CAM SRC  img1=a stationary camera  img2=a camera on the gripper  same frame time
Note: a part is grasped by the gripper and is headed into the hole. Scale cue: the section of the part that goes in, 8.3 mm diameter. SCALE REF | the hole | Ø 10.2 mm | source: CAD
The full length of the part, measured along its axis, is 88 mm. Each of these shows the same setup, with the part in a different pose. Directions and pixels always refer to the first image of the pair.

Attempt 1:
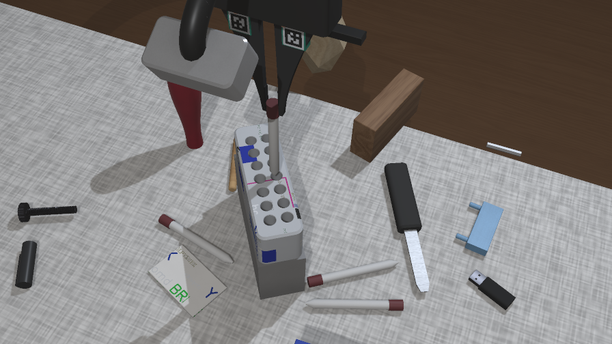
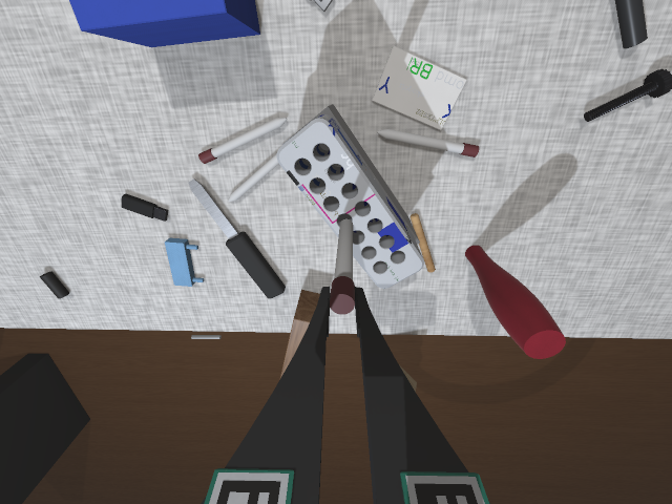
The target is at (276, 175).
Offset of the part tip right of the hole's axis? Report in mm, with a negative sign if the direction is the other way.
-2
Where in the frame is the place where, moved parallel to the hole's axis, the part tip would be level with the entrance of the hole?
(274, 175)

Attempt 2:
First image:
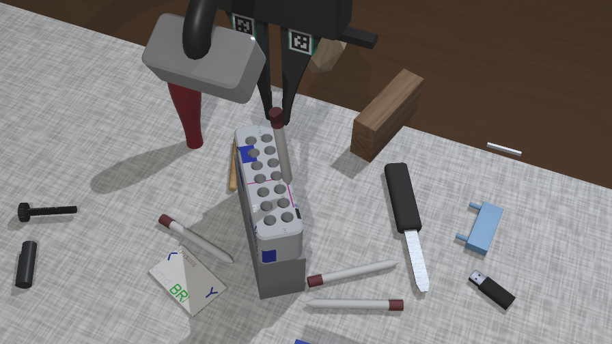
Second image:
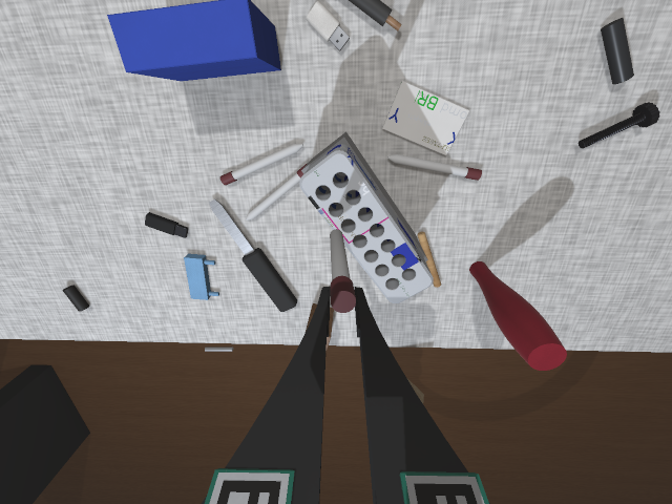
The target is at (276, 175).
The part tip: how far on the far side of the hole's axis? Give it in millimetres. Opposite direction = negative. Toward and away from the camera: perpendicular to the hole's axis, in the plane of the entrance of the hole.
-18
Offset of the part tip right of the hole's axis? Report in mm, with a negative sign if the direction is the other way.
10
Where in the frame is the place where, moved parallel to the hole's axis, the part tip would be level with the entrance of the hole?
(288, 192)
